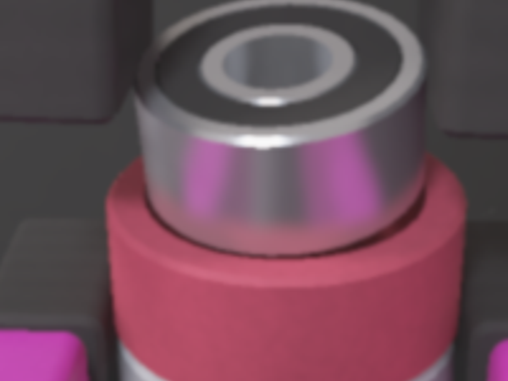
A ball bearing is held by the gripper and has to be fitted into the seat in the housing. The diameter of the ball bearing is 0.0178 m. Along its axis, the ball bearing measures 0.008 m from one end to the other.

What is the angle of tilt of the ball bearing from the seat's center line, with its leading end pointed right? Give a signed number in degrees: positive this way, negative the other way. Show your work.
Leading end at (283, 169)
10 mm back along its center line: (275, 32)
If it were straight, that would be at (283, 22)
The difference has a component of 7.8 px left
At about 16.63 px/mm, that's 7.8 / 16.63 = 0.5 mm
Its back end leans asin(0.5 / 10) = 3° that way, so its leading end points right
=> +3
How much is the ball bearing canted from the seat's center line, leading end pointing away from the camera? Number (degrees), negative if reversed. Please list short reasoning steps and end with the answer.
If it were straight, the ball bearing would be seen about 64° from end-on
It's seen about 56° from end-on
Its back end leans 64 - 56 = 8° towards the camera, so its leading end points away from the camera
=> +8
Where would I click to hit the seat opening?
(283, 189)
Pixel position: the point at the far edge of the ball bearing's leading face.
(282, 98)
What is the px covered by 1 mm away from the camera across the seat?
7.0
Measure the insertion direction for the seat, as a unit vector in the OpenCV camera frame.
[0.06, 0.87, 0.48]
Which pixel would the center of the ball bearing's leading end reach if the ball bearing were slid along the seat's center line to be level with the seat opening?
(283, 190)
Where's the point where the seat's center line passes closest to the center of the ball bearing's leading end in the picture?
(283, 169)
